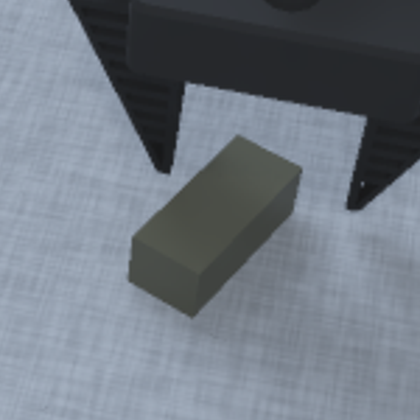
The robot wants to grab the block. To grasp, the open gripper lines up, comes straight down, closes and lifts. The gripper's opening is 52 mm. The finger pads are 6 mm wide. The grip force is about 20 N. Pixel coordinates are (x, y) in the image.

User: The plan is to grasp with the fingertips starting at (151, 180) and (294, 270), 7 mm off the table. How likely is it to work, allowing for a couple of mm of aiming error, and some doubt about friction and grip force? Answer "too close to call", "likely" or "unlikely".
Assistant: likely
